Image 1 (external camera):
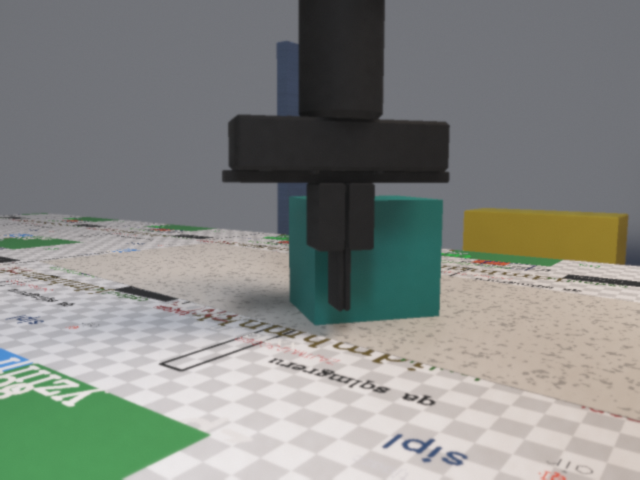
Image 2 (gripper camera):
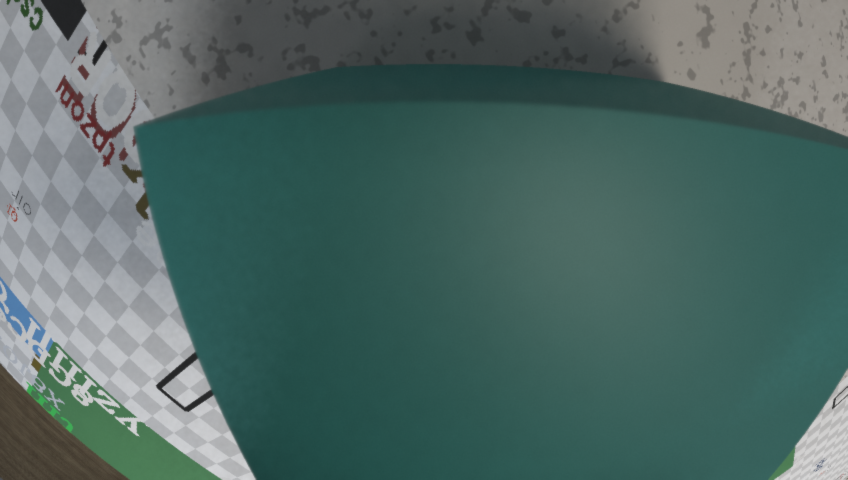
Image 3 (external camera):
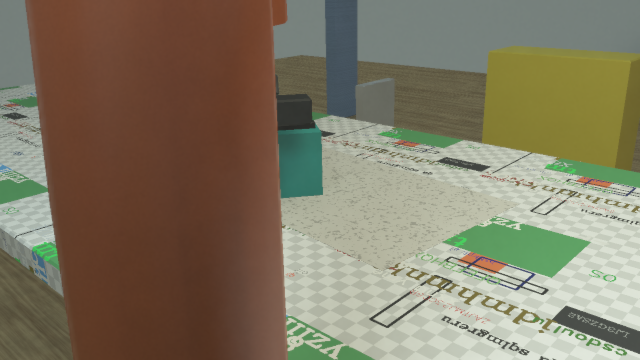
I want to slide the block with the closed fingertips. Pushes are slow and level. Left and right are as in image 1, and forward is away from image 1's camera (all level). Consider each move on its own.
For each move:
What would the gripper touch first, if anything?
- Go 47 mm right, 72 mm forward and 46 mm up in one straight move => The block
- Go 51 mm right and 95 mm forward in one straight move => The block
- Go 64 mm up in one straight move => Nothing
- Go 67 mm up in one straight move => Nothing
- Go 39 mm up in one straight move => Nothing
